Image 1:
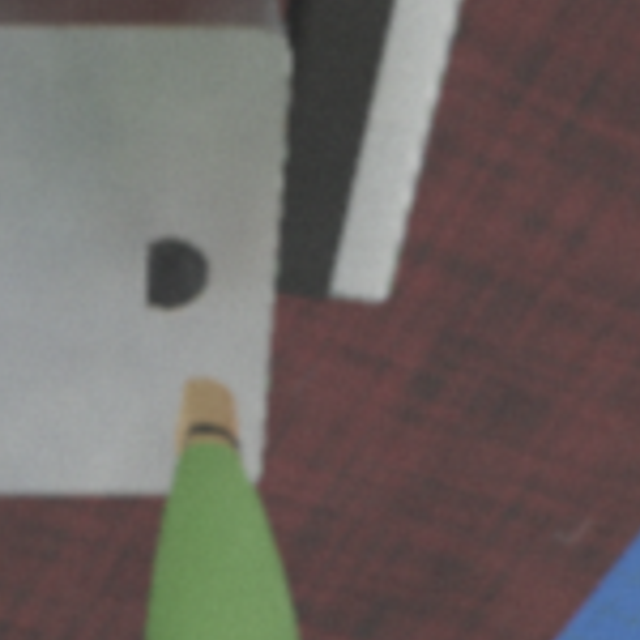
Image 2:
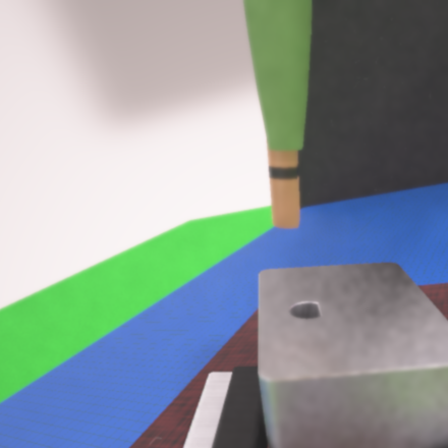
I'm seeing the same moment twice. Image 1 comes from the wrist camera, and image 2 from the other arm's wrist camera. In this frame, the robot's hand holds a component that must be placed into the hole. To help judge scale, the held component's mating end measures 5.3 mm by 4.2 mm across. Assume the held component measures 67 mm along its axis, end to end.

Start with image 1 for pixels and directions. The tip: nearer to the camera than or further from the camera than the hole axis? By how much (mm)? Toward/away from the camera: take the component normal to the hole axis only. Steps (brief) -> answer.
Image 1: tip at [200, 407], hole at [169, 276]
Image 2: tip at [289, 224], hole at [307, 309]
Let g be the gap along the axis, d the offset away from image 1's camera, and s the offset to the right in image 1
s ≈ 1.5 mm
In image 1 it looks 9.5 mm out along the axis: 0.43 g + 0.9 d - 0.01 s = 9.5
In image 2 it looks 13.3 mm out along the axis: 0.9 g + 0.44 d - 0.08 s = 13.3
Solving: g = 12.7 mm, d = 4.5 mm
Answer: further, 4.5 mm
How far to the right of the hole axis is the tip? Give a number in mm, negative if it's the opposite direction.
1.5
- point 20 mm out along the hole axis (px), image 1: [178, 404]
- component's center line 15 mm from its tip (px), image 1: [208, 521]
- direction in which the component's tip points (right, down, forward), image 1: [0.01, -0.64, 0.77]
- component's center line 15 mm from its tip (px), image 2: [283, 108]
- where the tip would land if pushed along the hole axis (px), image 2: [294, 299]
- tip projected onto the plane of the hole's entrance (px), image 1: [193, 326]
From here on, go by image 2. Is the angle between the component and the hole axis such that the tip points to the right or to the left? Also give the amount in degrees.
0°
